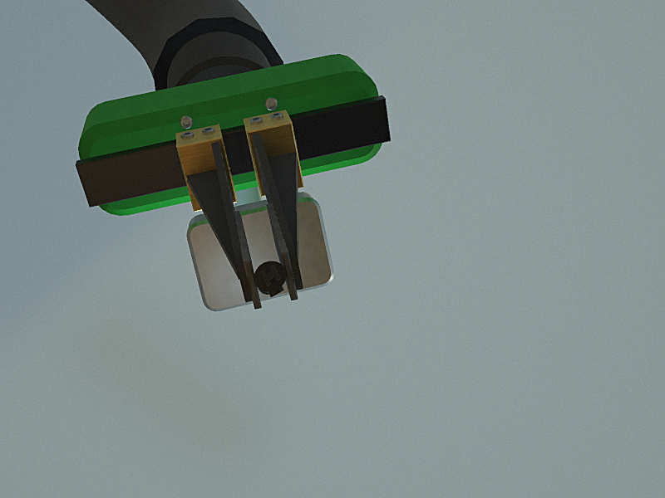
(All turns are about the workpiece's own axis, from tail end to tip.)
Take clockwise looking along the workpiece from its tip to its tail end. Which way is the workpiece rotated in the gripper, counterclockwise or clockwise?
Counterclockwise
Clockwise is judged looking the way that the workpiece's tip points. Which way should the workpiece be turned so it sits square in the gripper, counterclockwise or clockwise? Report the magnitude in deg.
Counterclockwise, 16°
